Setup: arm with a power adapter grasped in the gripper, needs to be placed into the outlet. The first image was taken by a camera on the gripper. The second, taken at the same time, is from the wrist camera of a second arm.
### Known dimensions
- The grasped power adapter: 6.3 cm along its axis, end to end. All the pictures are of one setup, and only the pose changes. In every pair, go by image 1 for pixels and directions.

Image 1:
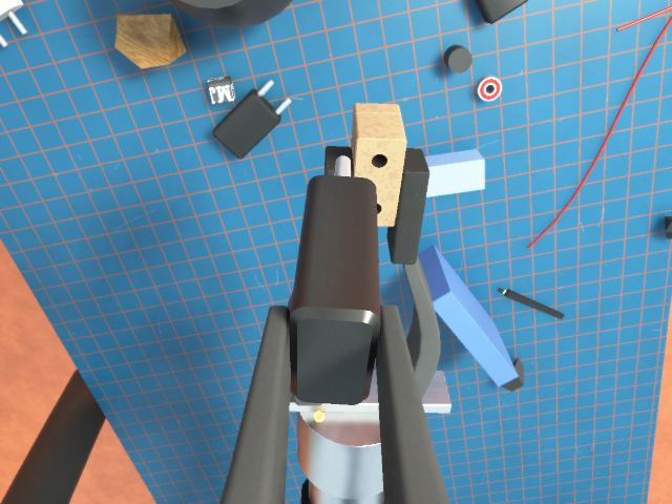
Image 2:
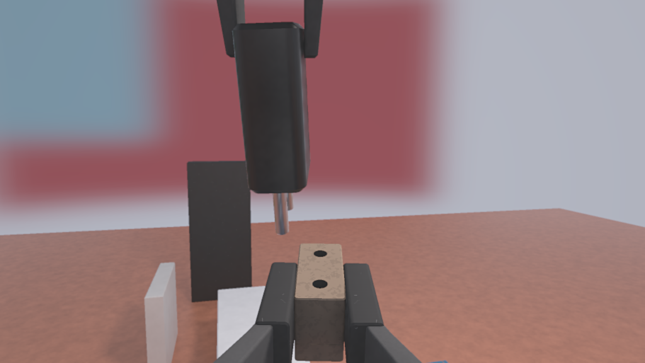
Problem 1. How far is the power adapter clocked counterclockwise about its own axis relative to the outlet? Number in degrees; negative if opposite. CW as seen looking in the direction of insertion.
-1

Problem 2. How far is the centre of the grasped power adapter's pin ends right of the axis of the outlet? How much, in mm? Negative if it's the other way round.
-11.1

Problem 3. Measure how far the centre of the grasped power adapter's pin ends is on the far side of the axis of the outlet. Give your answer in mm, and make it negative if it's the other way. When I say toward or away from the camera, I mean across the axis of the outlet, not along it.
-9.7

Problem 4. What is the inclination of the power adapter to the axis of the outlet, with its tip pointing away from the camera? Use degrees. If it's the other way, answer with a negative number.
0

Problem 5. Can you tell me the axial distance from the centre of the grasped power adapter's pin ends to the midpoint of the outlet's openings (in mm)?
13.8

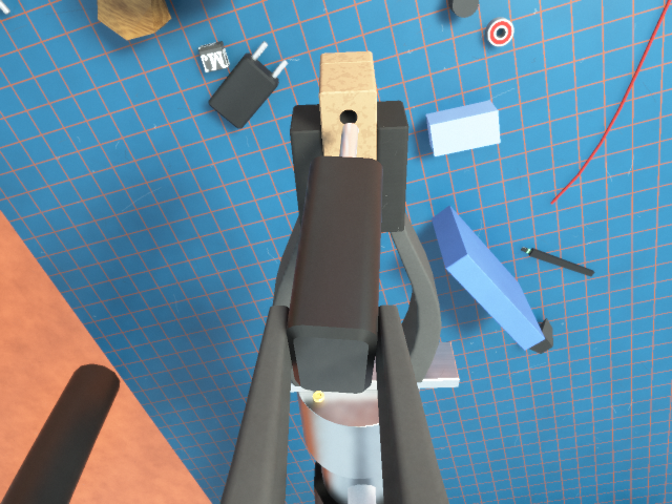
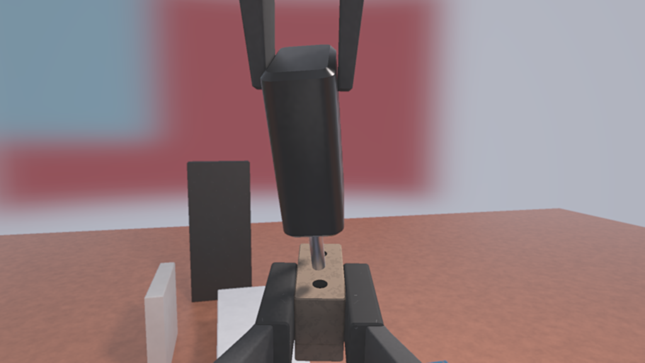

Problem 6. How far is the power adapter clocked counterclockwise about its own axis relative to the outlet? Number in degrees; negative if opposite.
-3

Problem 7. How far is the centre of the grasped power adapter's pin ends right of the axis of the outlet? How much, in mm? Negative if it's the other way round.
0.0

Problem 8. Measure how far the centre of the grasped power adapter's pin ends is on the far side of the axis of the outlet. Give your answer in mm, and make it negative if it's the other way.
-1.9

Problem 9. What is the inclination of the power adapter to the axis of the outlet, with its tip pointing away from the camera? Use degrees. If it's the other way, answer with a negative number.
-9

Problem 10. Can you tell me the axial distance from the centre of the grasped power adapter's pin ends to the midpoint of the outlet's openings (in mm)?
6.5

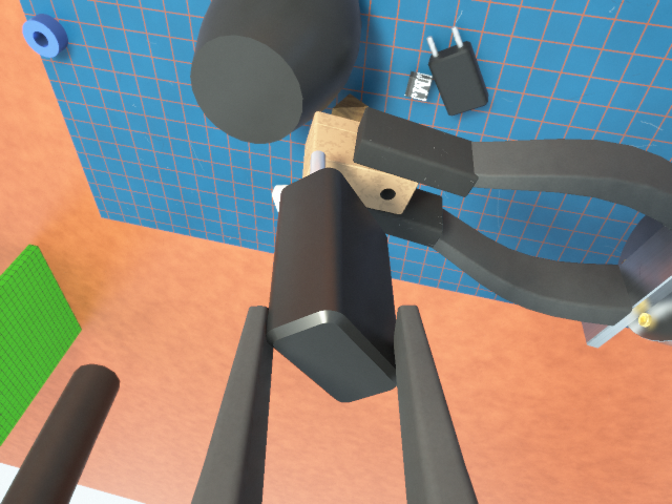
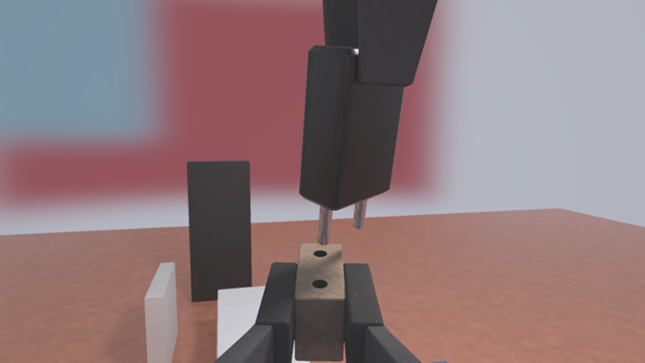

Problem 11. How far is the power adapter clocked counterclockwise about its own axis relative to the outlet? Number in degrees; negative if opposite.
-43

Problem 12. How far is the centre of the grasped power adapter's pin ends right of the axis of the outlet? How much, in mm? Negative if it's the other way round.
-7.4

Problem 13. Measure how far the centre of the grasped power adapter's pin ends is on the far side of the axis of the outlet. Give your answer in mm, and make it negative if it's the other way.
-10.1

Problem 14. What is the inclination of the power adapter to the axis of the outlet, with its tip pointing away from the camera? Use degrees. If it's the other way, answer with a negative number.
4

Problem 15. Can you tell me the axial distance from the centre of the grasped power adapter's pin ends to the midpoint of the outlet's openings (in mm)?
7.3

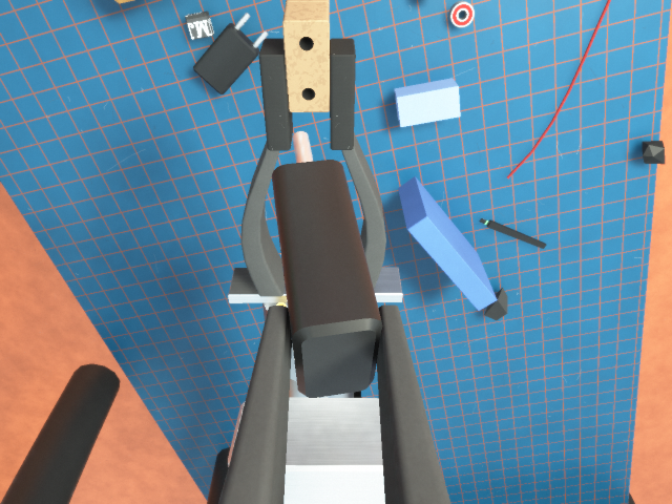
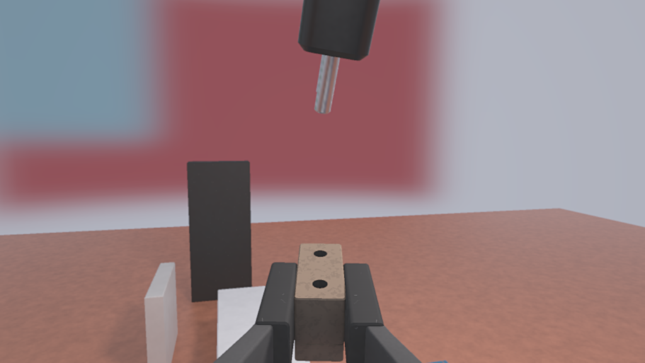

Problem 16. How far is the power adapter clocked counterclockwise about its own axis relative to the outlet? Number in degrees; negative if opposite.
0

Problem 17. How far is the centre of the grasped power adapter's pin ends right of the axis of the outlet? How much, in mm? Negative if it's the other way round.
0.0

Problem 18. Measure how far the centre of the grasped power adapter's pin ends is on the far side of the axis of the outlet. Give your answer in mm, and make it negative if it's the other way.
0.0

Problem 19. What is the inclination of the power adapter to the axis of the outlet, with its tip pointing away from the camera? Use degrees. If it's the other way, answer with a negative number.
-6

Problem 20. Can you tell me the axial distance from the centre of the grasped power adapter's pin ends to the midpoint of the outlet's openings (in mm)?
55.7
